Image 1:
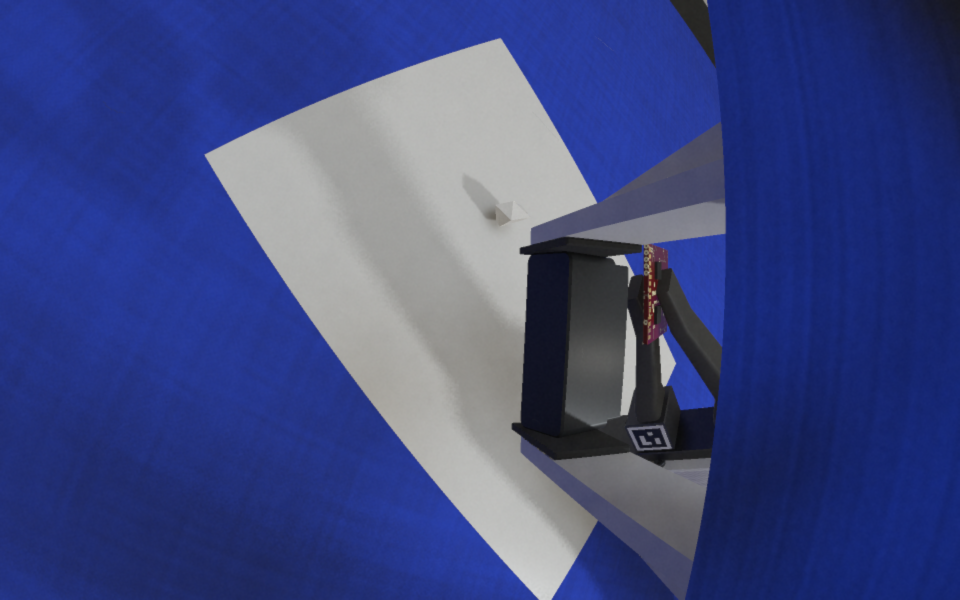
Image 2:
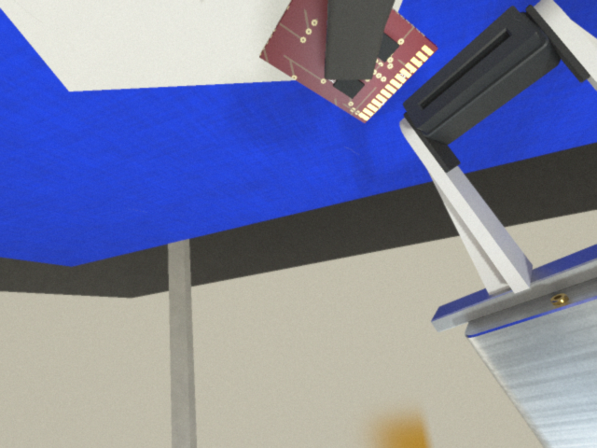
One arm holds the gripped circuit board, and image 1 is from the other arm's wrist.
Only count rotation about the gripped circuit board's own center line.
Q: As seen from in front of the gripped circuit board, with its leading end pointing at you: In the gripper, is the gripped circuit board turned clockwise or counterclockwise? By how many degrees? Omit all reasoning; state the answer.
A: 11.4° clockwise
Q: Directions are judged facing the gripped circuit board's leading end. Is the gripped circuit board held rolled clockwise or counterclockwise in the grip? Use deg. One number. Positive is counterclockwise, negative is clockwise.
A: -11.4
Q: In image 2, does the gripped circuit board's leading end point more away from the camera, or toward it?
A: away
